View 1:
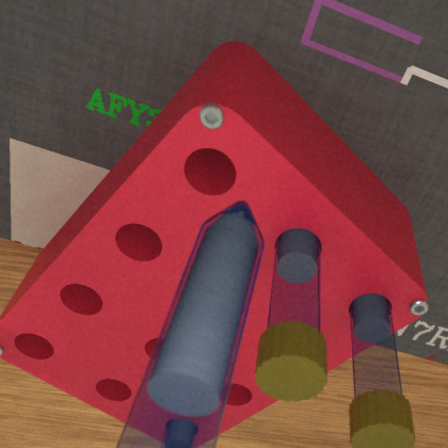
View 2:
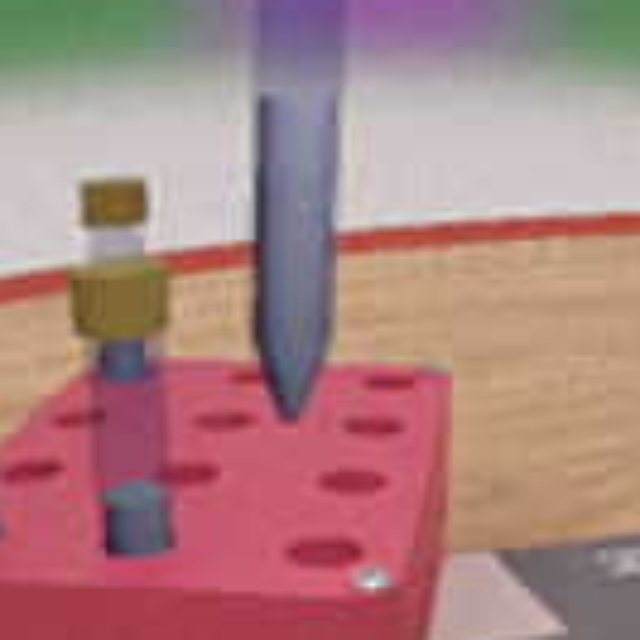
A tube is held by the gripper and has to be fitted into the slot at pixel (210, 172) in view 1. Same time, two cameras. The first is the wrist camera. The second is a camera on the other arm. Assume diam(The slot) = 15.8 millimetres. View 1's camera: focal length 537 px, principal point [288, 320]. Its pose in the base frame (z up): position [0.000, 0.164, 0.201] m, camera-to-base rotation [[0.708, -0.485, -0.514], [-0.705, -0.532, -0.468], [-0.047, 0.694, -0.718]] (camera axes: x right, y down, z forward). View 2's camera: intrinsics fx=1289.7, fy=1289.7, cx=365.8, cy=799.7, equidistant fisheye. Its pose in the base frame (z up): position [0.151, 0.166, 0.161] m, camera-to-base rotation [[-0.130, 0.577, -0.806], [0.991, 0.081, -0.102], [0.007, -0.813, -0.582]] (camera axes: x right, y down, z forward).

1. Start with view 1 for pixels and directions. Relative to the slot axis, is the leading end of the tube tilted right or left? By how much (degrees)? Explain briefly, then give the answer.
Leading end at [242, 206]
50 mm back along its center line: [193, 364]
If it were straight, that would be at [212, 357]
The difference has a component of 16.3 px left
At about 5.54 px/mm, that's 16.3 / 5.54 = 2.9 mm
Its rear end leans asin(2.9 / 50) = 3° that way, so its leading end points right
Answer: 3 degrees right
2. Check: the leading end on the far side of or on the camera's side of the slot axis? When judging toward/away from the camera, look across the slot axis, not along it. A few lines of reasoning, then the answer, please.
View 1: leading end at [242, 206], slot at [210, 172]
View 2: leading end at [289, 420], slot at [324, 551]
Let g be the gap along the axis, d the offset away from view 1's camera, and s the offset to the right in view 1
s ≈ 10.6 mm
In view 1 it looks 5.3 mm out along the axis: 0.51 g + 0.86 d - 0.05 s = 5.3
In view 2 it looks 23.4 mm out along the axis: 0.91 g + 0.39 d - 0.13 s = 23.4
Solving: g = 32.6 mm, d = -12.6 mm
Answer: camera's side
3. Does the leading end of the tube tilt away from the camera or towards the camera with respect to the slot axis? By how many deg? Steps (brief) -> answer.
If it were straight, the tube would be seen about 33° from end-on
It's seen about 37° from end-on
Its rear end leans 37 - 33 = 4° away from the camera, so its leading end points towards the camera
Answer: 4 degrees towards
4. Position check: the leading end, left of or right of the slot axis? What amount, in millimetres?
10.6 mm right
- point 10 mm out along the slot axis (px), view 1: [205, 189]
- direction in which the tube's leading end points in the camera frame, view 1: [0.12, -0.72, 0.68]
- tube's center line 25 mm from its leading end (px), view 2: [292, 281]
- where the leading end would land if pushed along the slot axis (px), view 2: [292, 586]
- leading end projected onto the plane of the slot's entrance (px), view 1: [254, 145]
